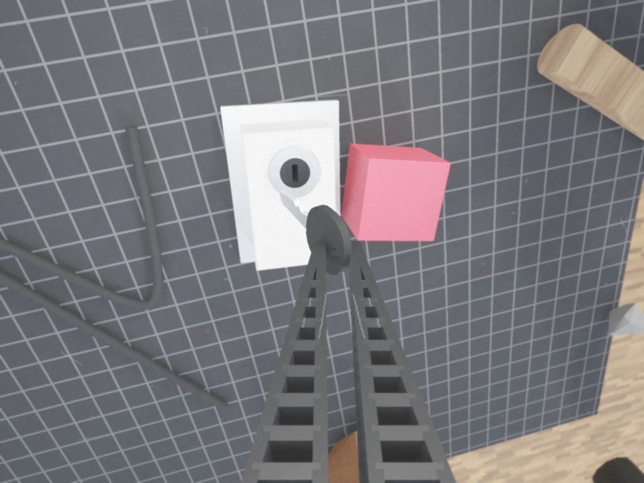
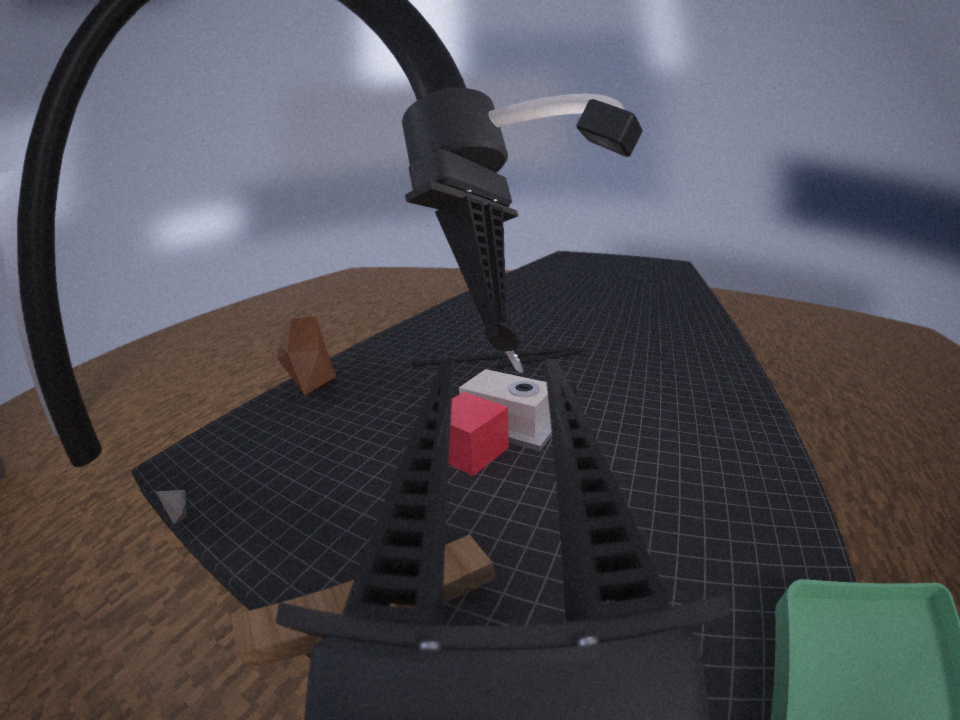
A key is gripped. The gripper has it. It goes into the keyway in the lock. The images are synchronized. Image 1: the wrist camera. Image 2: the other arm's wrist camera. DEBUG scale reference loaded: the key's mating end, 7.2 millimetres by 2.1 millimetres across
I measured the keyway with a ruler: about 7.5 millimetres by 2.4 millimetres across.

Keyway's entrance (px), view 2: (524, 387)
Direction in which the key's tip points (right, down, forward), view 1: [-0.54, -0.57, 0.62]
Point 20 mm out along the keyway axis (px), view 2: (524, 362)
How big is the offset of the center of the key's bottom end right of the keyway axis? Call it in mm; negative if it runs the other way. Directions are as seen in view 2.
-1.7
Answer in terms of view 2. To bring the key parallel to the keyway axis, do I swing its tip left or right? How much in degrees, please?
24.5 degrees left
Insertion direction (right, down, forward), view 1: [-0.19, -0.40, 0.90]
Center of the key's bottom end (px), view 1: (281, 192)
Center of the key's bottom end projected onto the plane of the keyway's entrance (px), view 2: (521, 382)
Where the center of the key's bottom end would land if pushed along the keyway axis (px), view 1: (279, 186)
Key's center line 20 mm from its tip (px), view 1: (307, 219)
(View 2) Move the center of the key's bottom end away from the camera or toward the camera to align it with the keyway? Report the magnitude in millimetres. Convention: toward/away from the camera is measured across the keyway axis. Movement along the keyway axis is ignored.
8.5 mm toward
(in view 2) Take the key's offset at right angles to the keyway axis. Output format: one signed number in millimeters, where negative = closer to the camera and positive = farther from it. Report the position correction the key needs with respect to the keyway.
-8.5
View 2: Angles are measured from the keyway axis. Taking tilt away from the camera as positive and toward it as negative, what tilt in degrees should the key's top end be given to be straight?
+13.6°
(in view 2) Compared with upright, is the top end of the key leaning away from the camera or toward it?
toward
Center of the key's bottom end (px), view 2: (522, 371)
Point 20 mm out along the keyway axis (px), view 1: (301, 186)
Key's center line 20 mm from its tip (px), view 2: (510, 351)
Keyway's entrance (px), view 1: (295, 173)
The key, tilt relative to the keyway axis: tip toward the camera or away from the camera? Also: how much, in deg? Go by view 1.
23.4 degrees toward
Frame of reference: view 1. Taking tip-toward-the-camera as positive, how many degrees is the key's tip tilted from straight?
23.4 degrees
